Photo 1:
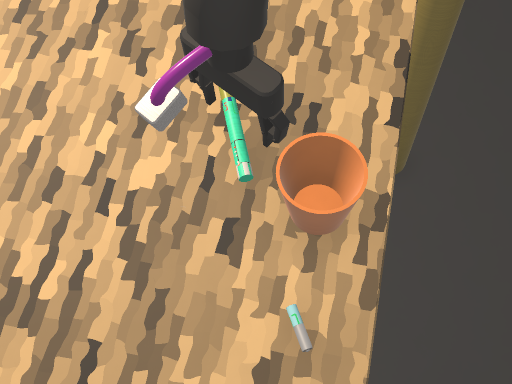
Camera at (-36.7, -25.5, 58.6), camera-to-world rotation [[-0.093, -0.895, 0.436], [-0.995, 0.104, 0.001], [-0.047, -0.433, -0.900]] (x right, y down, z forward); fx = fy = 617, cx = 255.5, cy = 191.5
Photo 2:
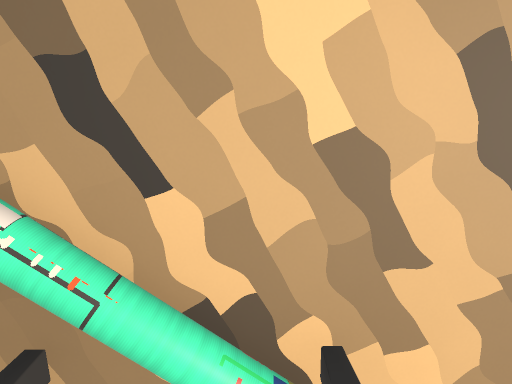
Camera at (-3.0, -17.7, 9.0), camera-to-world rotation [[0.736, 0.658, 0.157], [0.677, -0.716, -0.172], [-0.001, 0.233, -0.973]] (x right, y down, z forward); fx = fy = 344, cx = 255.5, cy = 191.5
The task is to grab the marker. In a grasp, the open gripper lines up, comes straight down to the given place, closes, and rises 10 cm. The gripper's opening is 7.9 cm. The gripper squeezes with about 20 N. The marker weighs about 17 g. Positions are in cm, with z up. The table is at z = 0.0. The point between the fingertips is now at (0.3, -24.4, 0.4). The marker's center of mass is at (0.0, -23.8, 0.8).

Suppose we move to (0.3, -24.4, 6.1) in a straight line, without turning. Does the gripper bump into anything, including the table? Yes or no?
No
